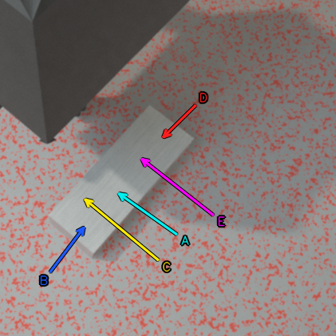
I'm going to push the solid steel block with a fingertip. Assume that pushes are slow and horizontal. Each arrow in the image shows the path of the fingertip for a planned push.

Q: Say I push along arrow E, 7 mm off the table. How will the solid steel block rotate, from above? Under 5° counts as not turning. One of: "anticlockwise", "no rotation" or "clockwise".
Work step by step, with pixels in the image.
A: The push goes from [212, 214] to [142, 159].
In the image, it goes mostly left.
The center of mass is at [121, 181].
The push's line passes above the center of mass.
Pushing left, above the center of mass, turns it counterclockwise.
Answer: anticlockwise
